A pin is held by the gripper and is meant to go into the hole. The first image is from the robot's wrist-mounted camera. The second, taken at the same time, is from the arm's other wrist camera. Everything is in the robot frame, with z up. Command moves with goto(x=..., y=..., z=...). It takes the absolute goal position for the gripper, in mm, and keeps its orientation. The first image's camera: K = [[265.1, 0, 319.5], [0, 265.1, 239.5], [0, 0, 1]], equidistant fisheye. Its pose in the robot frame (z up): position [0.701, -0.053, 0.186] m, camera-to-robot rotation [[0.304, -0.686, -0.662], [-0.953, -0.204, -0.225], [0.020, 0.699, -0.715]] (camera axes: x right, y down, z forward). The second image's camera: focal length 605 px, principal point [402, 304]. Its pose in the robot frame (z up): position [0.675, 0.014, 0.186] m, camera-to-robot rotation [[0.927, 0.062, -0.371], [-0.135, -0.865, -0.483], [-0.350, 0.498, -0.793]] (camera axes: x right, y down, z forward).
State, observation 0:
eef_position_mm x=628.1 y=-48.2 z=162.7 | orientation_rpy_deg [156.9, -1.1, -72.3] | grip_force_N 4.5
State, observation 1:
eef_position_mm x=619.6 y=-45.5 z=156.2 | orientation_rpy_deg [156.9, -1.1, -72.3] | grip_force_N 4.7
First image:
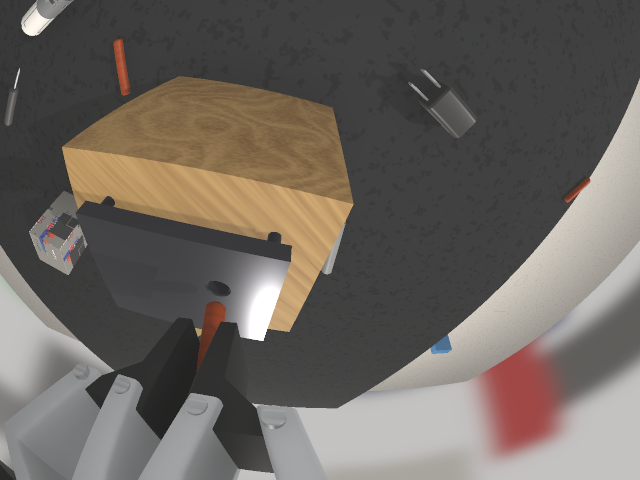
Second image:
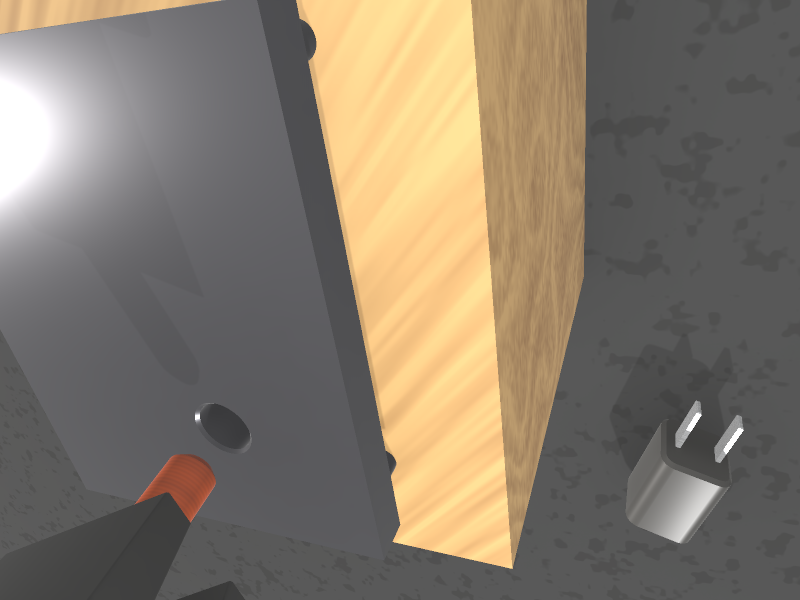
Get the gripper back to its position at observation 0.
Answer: goto(x=628.1, y=-48.2, z=162.7)
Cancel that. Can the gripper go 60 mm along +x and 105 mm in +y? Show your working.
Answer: Now at x=619.6 y=-45.5 z=156.2
Move by x=60.0 y=105.0 z=0.0
x: 619.6 + 60.0 = 679.6
y: -45.5 + 105.0 = 59.5
z: 156.2 + 0.0 = 156.2
So: goto(x=679.6, y=59.5, z=156.2)
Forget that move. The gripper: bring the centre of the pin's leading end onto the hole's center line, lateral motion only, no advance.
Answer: goto(x=619.4, y=-44.7, z=156.2)
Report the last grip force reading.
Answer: 4.7 N
